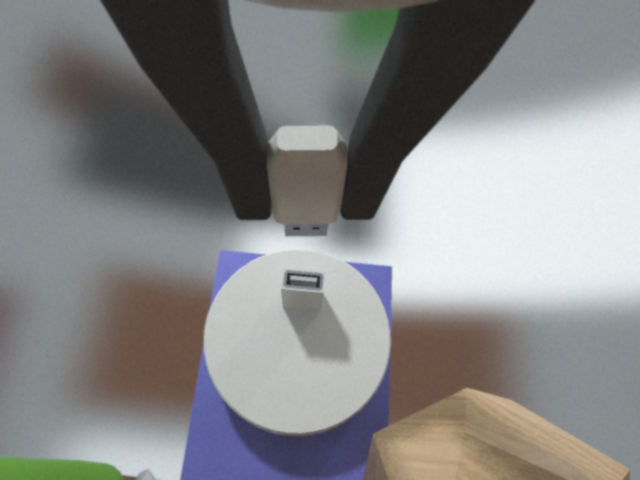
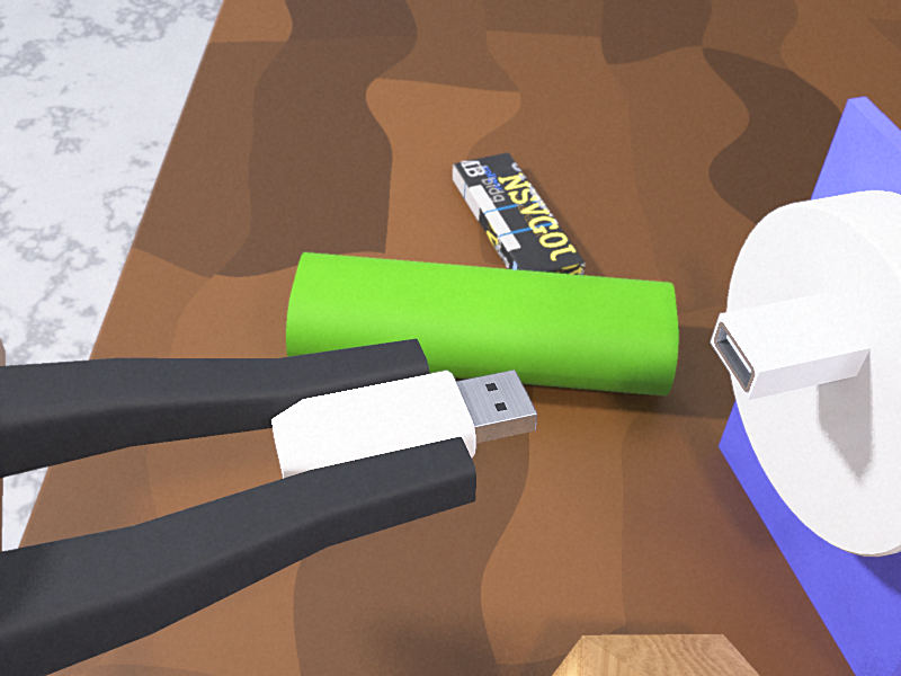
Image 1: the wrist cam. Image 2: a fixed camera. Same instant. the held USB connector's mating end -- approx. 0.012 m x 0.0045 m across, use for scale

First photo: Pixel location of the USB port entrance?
[303, 280]

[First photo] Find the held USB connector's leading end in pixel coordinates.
[306, 229]

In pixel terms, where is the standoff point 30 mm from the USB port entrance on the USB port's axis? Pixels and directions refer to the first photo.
[304, 248]

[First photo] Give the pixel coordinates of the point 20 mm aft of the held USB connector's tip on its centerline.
[306, 196]

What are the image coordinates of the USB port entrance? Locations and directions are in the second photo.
[733, 356]

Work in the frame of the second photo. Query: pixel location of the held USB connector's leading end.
[525, 399]

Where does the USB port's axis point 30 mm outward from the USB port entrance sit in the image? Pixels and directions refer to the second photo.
[588, 387]

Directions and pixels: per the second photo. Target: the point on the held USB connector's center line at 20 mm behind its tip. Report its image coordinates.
[418, 422]

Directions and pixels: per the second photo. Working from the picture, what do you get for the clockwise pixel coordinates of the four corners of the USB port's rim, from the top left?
[721, 325], [752, 371], [746, 388], [716, 342]

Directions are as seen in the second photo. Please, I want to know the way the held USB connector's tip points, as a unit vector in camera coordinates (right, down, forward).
[0.96, -0.18, 0.21]

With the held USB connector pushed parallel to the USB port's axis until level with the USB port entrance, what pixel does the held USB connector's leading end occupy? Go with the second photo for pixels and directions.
[735, 355]

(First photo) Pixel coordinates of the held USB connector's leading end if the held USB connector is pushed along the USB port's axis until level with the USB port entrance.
[304, 278]

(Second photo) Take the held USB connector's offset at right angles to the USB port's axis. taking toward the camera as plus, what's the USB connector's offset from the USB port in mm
+0.7 mm

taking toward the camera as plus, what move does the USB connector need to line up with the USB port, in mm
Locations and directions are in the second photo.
-0.7 mm

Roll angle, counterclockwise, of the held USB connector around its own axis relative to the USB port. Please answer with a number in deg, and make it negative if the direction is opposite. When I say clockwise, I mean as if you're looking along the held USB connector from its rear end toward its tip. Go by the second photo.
6

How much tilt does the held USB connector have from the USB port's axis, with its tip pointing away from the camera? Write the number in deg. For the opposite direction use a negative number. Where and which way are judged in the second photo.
-1

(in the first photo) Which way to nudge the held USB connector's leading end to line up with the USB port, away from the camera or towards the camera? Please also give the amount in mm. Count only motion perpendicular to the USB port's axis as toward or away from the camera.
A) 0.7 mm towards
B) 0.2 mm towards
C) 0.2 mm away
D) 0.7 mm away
A

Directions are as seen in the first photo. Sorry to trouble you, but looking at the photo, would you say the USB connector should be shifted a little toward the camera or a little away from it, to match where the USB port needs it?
toward
